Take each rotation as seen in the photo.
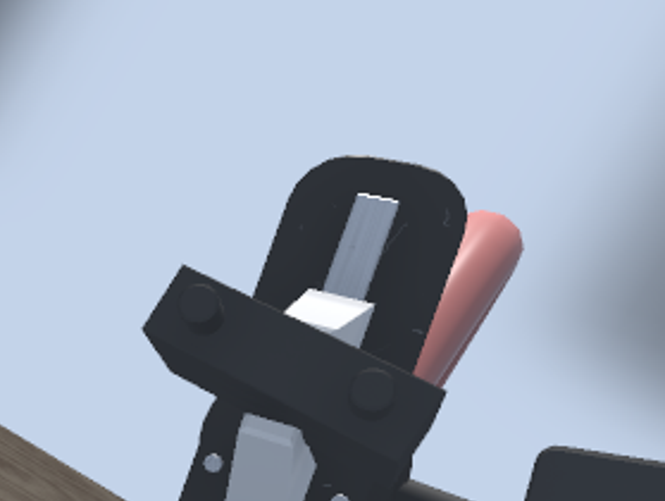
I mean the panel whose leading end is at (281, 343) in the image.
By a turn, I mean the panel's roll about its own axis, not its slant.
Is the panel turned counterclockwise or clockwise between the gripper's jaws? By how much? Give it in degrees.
clockwise, 12.4 degrees
